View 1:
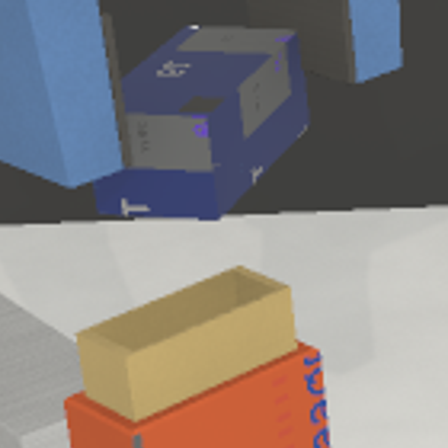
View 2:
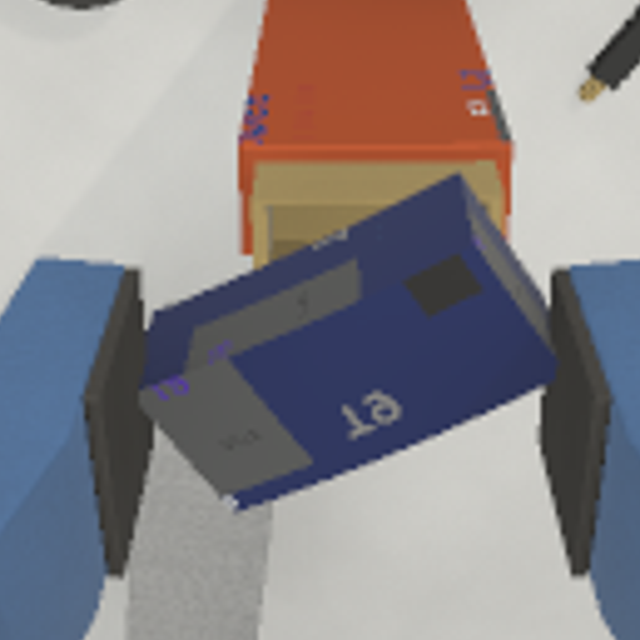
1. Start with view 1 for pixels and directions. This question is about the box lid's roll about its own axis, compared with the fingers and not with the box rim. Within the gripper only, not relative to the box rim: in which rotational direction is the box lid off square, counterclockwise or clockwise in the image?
Counterclockwise

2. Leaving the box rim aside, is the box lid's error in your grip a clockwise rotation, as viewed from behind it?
No

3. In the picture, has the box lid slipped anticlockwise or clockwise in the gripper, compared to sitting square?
anticlockwise

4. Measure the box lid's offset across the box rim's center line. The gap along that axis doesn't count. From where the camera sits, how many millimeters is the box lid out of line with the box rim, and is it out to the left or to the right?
6 mm, to the right

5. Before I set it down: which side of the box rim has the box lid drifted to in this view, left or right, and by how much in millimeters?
Right, 6 millimeters

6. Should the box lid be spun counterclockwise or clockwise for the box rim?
Clockwise

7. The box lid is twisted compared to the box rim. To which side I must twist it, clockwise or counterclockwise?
Clockwise

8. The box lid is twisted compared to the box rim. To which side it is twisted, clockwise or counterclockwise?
Counterclockwise

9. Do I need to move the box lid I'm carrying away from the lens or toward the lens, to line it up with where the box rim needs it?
I need to move it away from the lens.
